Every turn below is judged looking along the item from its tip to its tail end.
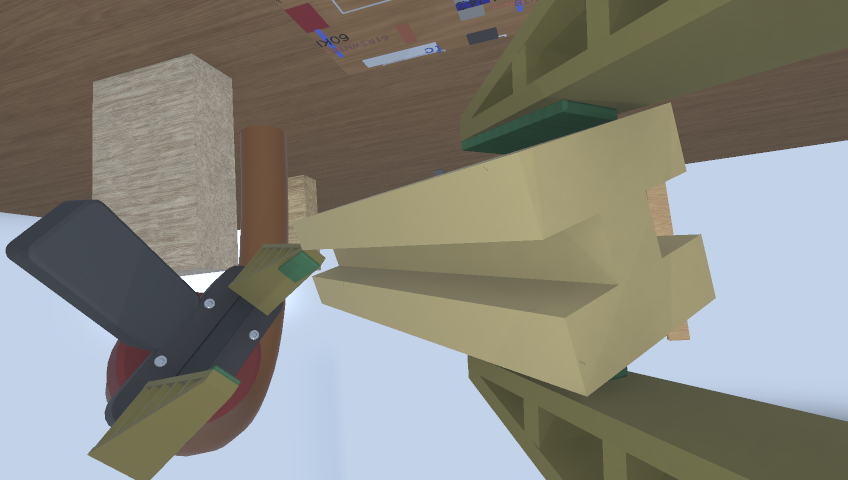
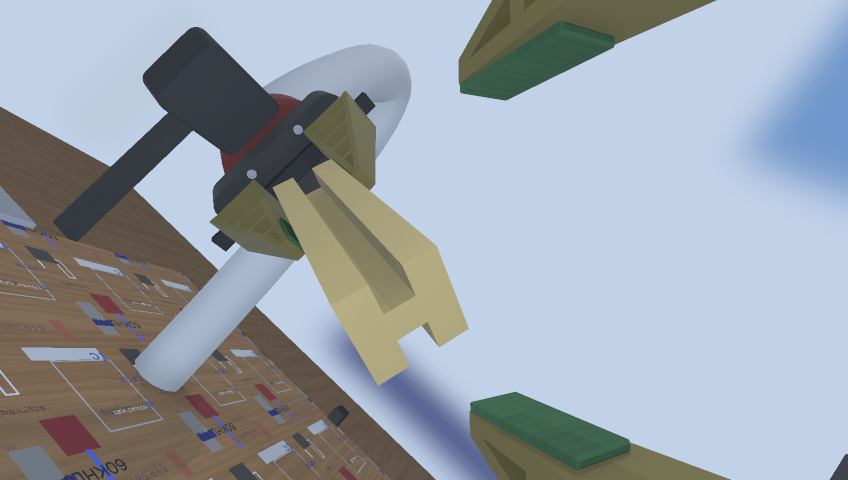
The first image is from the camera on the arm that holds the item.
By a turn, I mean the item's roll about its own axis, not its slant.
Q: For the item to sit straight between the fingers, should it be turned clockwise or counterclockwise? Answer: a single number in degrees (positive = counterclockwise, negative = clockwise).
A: 18
